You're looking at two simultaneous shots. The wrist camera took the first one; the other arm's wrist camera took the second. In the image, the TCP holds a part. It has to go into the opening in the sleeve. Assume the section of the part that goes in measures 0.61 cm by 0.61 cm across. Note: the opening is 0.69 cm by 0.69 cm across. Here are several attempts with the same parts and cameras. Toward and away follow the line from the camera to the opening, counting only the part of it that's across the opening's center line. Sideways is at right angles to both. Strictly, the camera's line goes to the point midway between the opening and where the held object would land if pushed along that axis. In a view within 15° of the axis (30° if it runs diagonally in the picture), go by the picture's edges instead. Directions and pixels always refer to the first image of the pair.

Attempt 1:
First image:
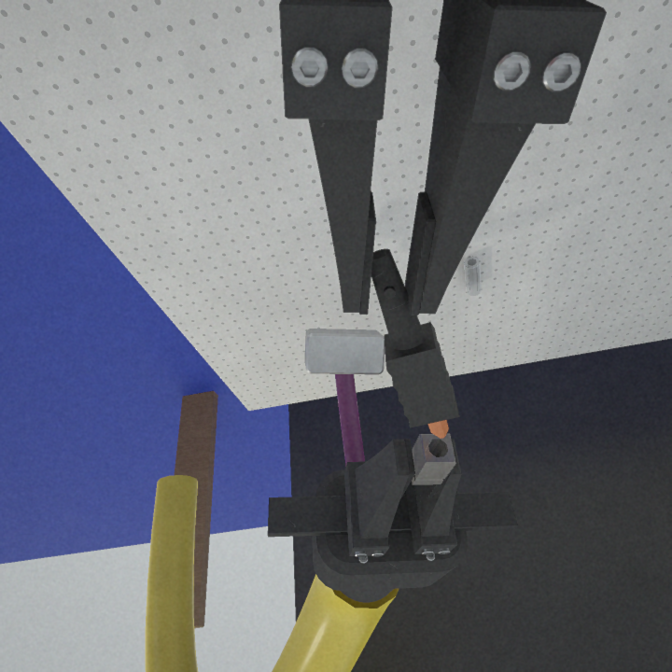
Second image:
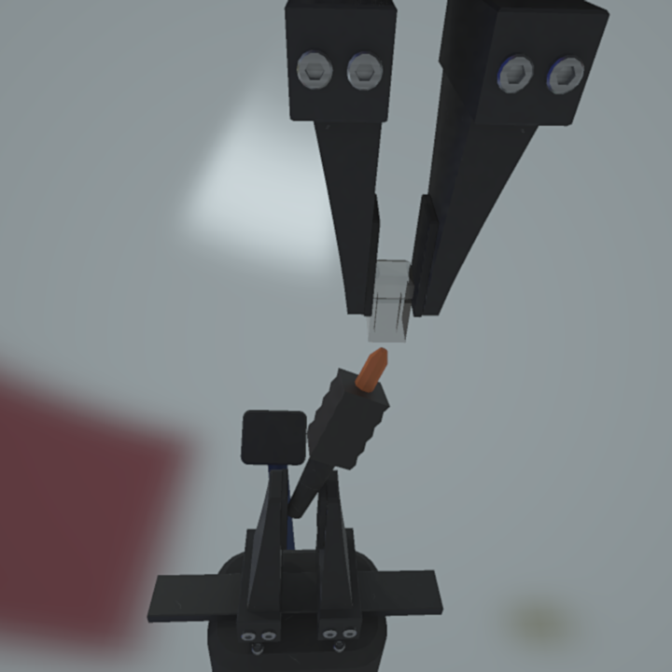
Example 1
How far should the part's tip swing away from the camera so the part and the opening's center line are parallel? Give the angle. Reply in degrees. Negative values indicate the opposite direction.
1
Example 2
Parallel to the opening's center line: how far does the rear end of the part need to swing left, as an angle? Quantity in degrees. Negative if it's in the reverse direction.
-31
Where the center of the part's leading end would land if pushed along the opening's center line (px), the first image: (437,443)

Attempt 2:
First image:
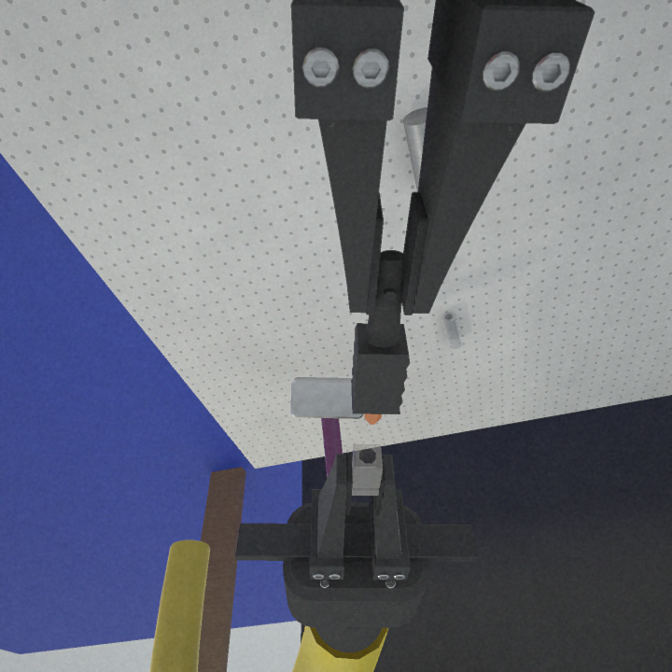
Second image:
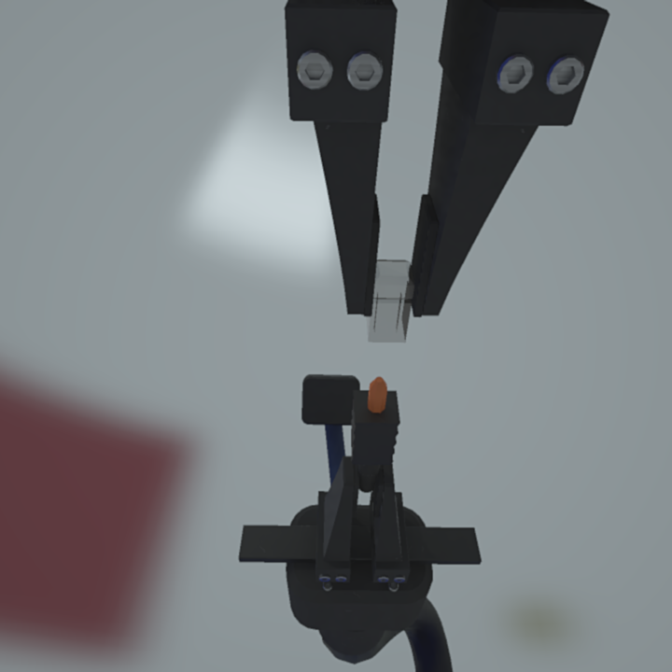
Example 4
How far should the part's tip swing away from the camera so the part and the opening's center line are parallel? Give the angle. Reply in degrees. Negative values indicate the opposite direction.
0
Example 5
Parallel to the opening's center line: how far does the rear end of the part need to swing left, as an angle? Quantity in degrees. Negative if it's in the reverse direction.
0
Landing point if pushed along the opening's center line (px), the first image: (367,455)

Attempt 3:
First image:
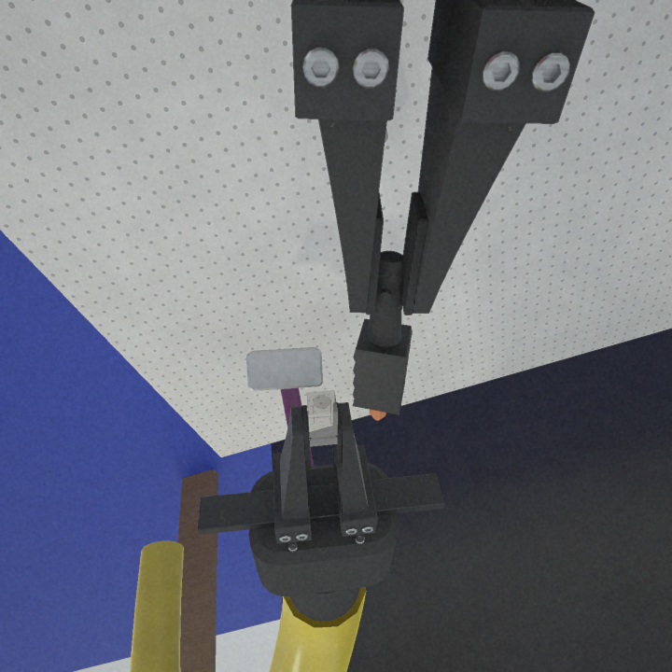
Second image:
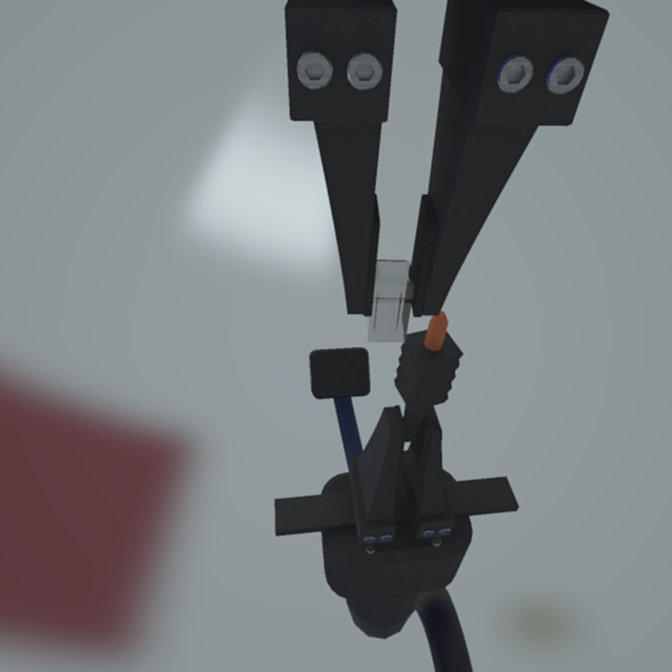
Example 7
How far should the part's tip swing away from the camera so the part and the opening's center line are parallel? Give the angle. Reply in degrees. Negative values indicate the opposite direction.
-2
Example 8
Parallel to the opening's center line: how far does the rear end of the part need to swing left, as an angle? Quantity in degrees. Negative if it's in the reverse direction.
-1
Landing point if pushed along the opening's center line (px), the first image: (376,421)

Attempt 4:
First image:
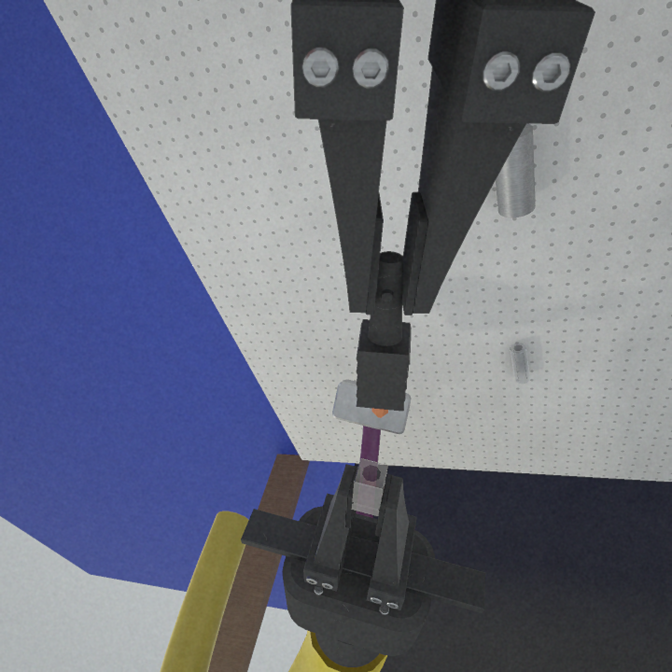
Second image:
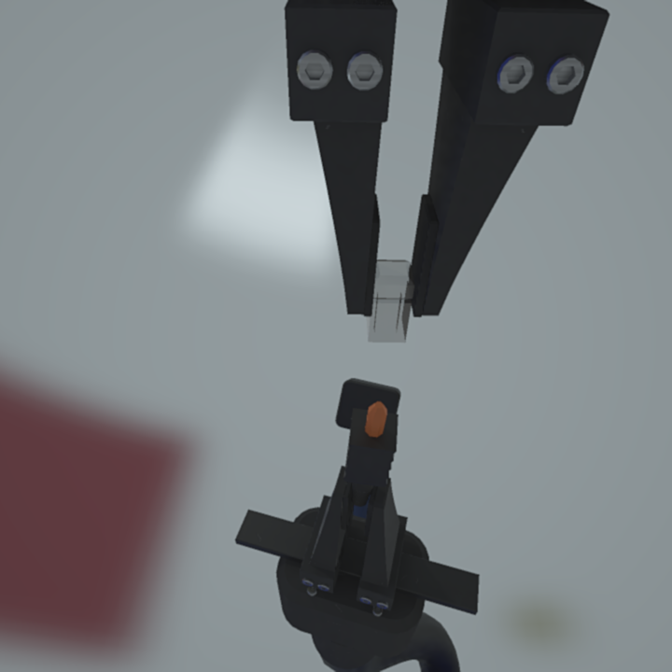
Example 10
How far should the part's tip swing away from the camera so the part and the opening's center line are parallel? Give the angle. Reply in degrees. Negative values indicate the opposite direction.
-4
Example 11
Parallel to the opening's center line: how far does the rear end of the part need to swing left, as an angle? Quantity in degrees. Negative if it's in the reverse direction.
-2
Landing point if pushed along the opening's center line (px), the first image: (375,447)

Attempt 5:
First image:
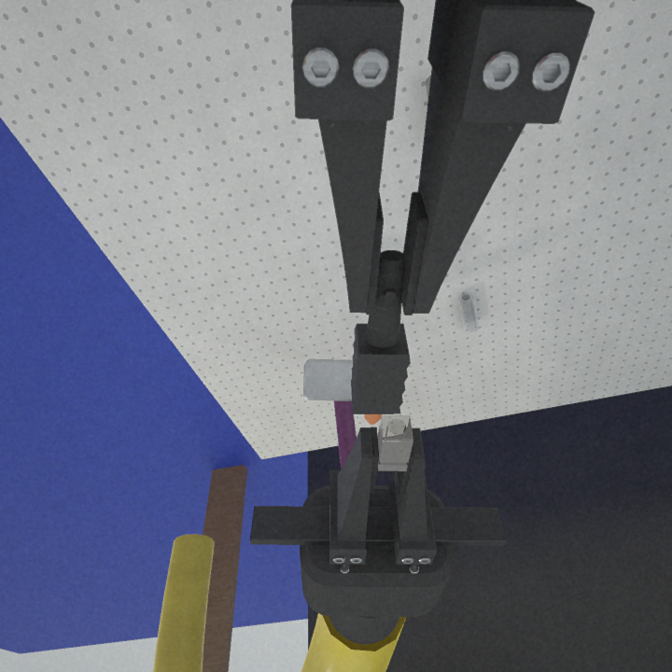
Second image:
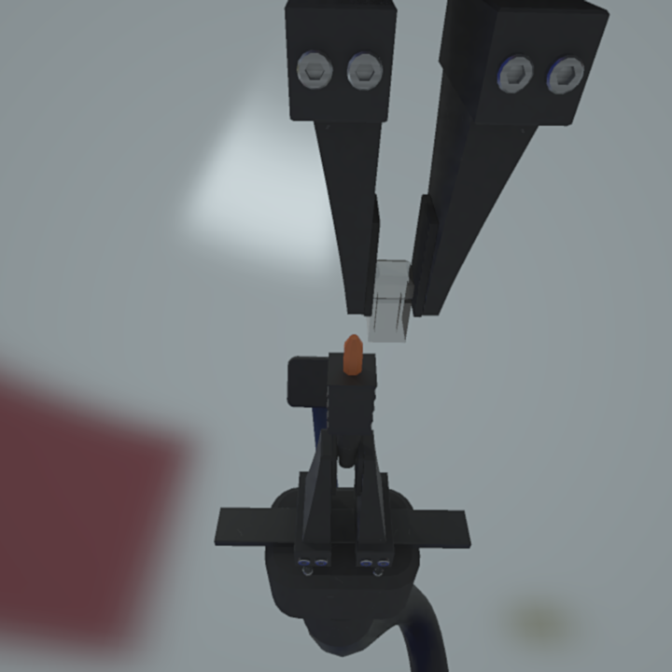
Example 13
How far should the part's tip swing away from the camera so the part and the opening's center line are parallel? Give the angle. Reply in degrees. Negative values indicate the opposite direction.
0
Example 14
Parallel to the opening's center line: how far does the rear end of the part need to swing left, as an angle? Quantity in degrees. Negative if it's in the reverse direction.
0
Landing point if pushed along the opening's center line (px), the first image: (371,426)

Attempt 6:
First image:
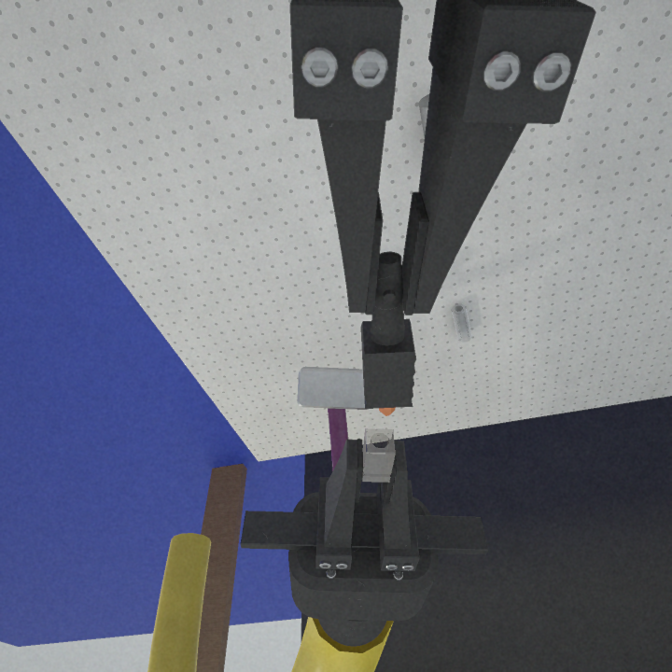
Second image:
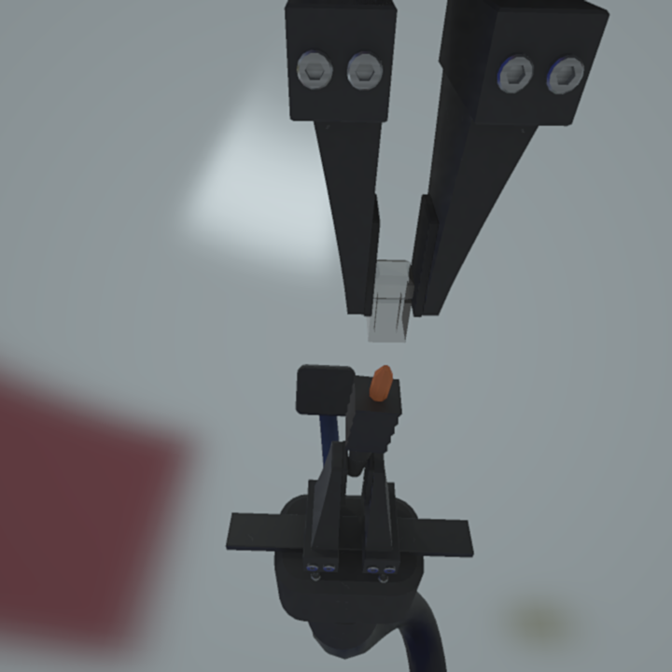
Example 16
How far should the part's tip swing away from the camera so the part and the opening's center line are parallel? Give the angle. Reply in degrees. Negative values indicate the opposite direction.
-5
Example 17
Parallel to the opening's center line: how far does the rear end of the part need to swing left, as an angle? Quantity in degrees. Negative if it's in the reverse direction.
-5
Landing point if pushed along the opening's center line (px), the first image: (383,434)
